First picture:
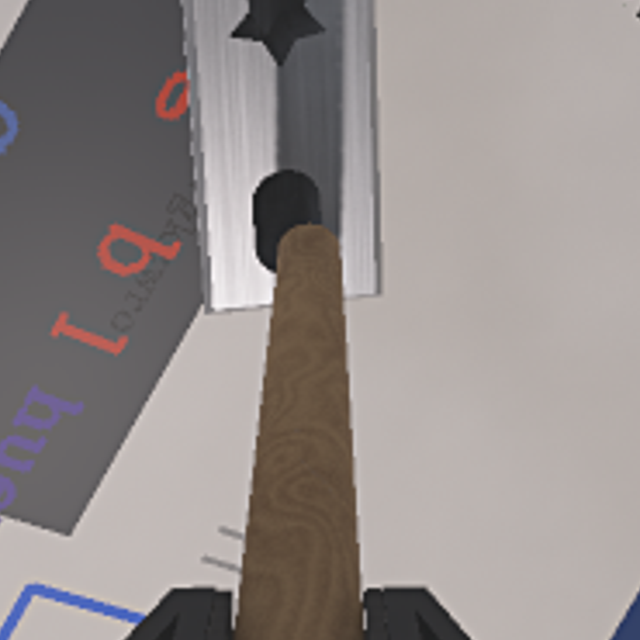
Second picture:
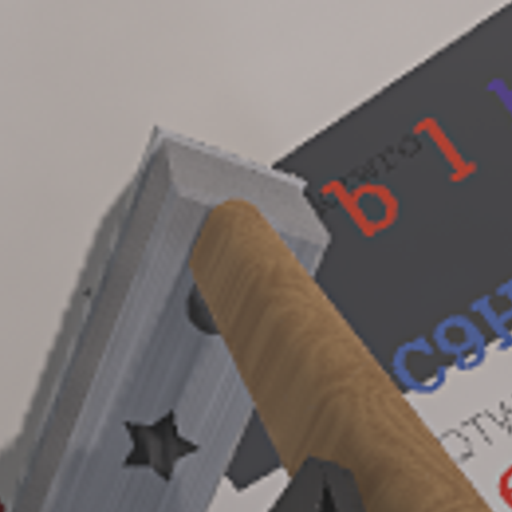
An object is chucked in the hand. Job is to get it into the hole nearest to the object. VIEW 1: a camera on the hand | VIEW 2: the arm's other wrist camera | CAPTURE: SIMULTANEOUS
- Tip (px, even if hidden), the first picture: (309,272)
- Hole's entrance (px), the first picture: (287,223)
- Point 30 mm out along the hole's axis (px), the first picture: (304,295)
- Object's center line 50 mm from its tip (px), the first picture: (305,440)
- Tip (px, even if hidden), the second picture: (225,243)
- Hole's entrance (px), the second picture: (224,289)
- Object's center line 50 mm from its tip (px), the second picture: (298,362)
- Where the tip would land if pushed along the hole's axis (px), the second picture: (225,241)
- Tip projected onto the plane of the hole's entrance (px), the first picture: (309,270)

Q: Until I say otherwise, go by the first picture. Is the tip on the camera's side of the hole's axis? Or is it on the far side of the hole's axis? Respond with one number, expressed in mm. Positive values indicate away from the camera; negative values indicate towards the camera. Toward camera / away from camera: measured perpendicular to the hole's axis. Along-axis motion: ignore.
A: 11.2

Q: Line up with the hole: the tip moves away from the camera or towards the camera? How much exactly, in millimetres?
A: Towards, 11.2 mm

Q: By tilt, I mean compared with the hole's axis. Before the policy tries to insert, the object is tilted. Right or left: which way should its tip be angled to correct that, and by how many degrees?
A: Left, 8 degrees

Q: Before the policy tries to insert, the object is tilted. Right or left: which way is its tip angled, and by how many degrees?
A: Right, 8 degrees

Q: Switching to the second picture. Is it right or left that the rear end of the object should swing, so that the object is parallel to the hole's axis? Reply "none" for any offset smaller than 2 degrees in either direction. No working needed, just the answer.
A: Left

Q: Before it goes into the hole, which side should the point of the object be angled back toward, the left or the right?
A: It should be angled back toward the right.

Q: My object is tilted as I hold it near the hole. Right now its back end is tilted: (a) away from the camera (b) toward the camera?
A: a

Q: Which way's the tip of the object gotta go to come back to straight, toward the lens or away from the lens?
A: Away
